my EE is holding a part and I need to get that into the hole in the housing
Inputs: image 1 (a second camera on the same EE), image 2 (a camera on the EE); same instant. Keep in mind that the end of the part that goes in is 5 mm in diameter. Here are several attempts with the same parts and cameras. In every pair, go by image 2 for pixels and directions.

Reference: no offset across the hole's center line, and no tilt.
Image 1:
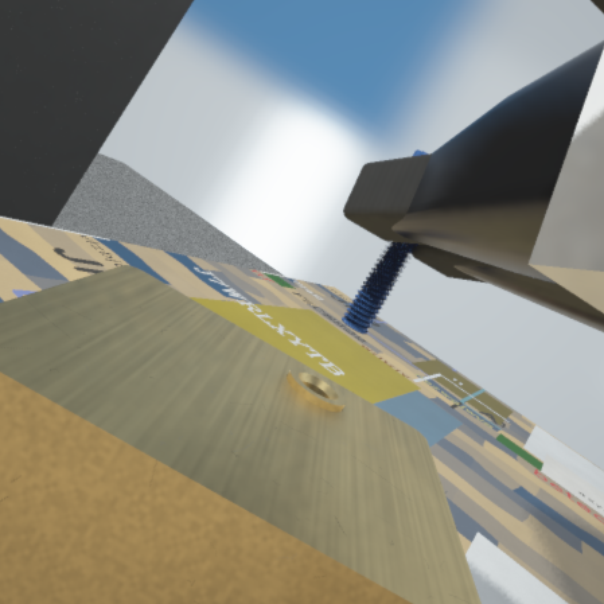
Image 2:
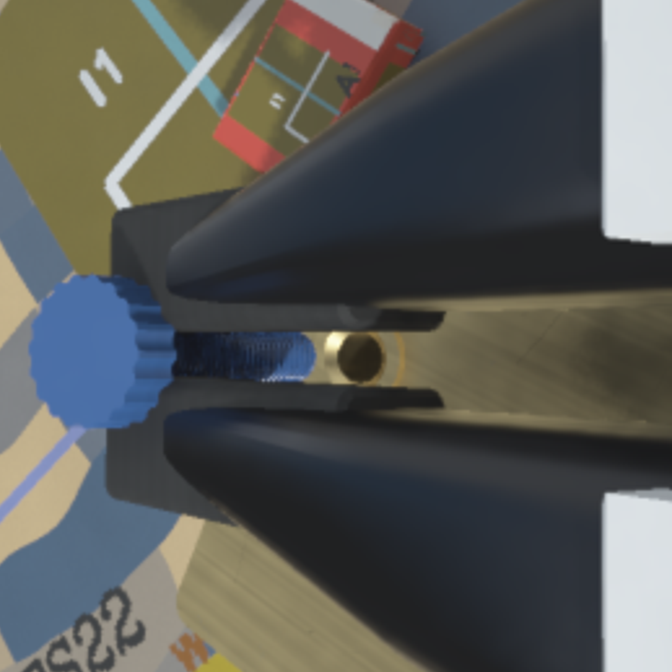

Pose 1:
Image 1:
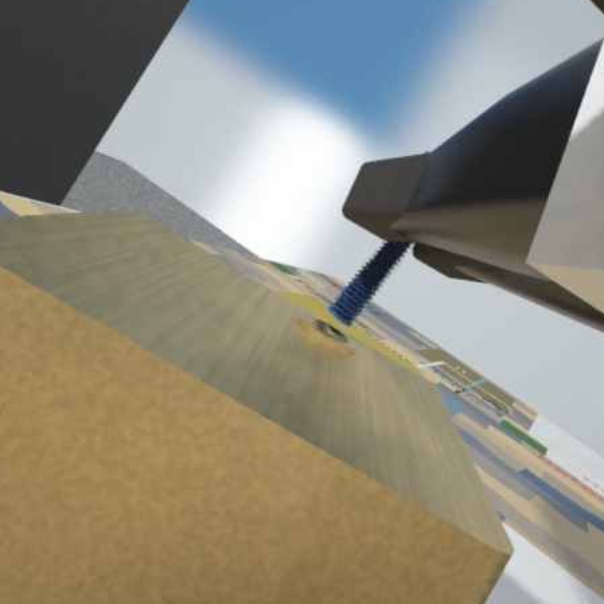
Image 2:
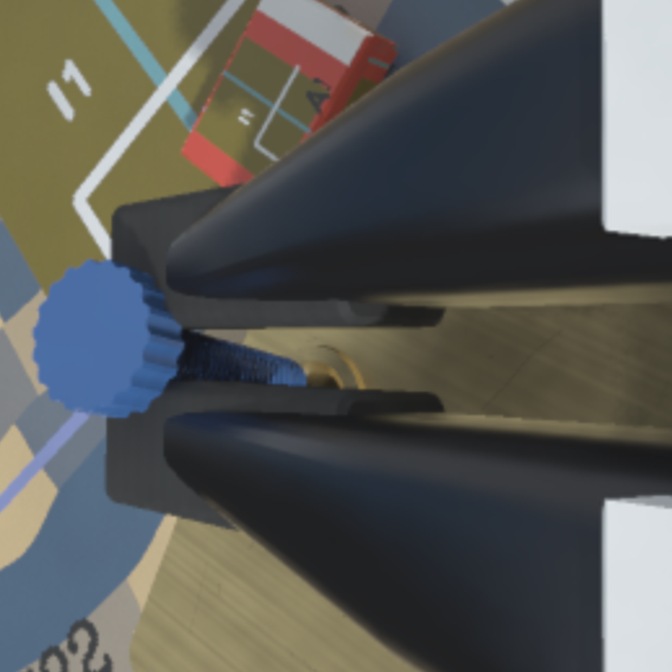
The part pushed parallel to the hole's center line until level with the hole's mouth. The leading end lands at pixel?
[297, 383]

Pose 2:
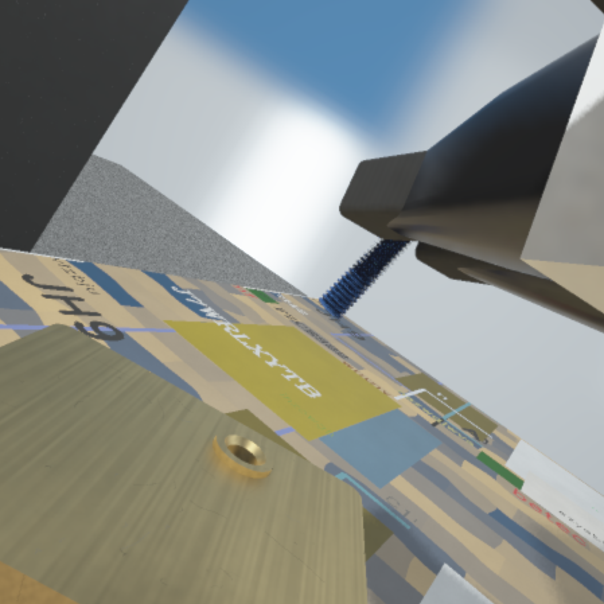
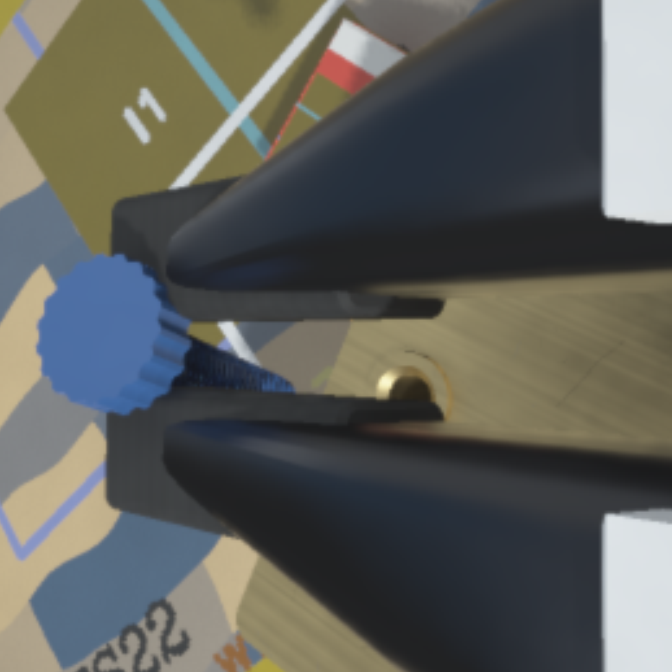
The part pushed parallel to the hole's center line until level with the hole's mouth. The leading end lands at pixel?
[404, 397]

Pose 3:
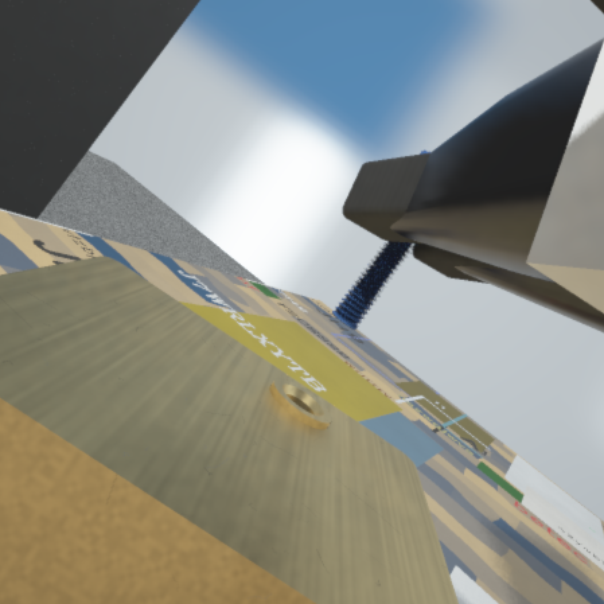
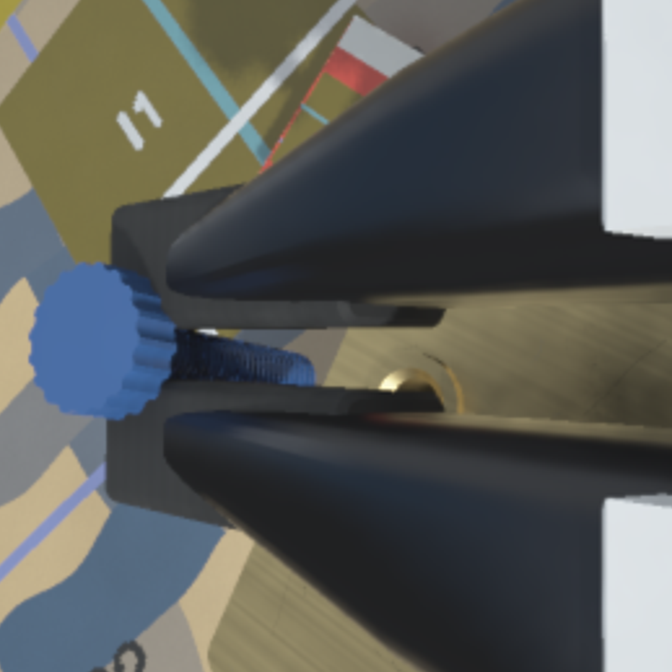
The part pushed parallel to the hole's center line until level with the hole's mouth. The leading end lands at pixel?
[358, 386]

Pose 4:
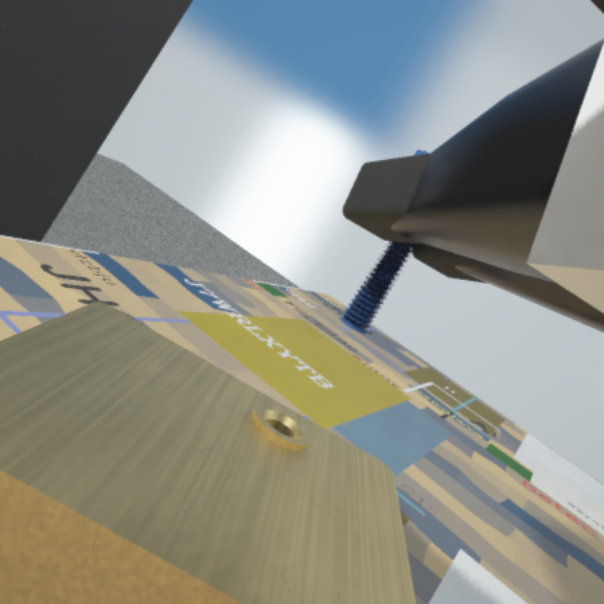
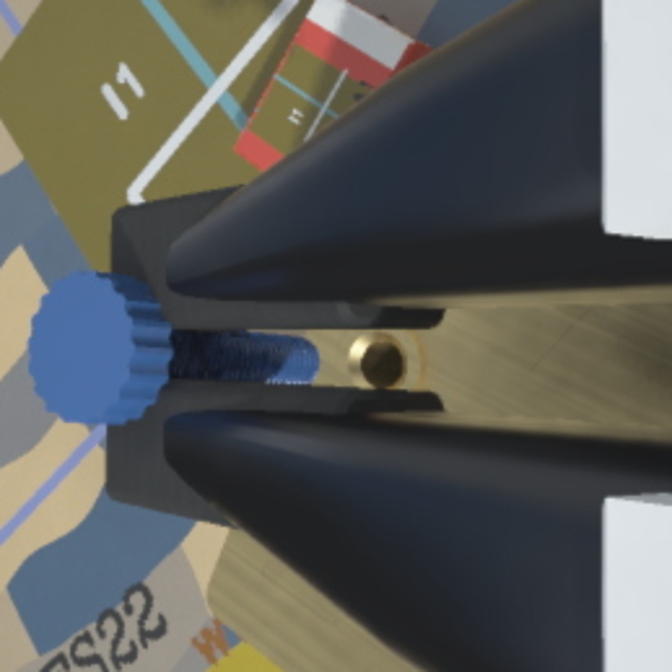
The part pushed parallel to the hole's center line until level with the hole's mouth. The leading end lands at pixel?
[399, 363]

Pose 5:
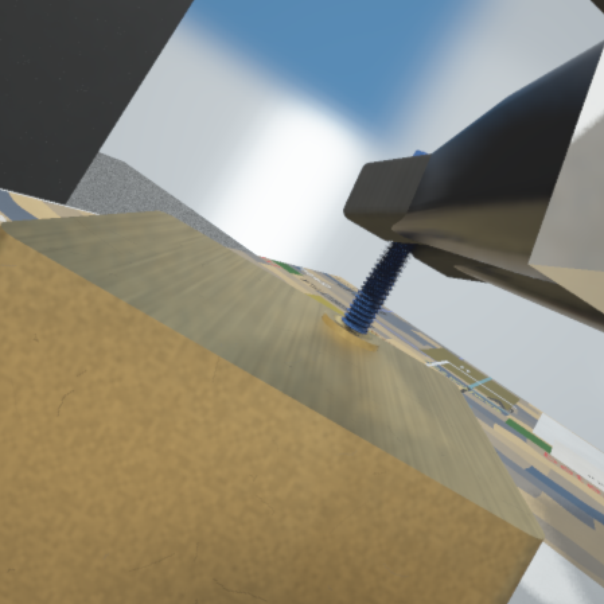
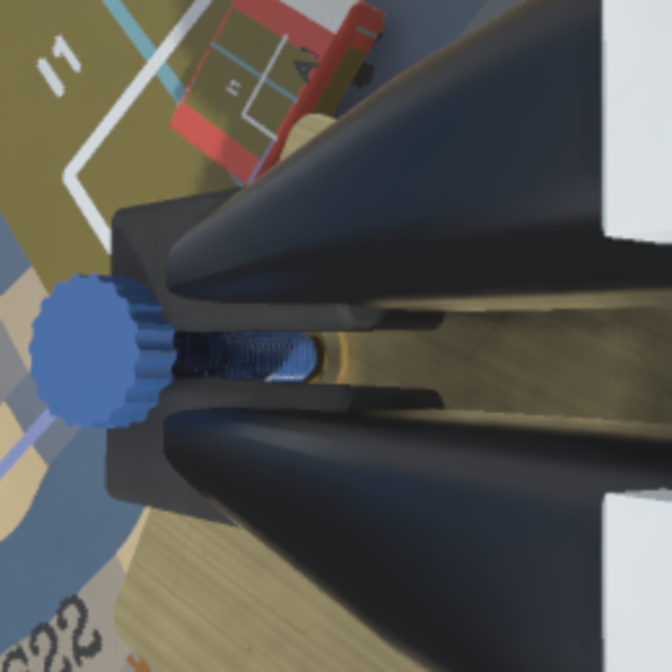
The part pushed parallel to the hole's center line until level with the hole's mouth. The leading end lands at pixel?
[296, 355]
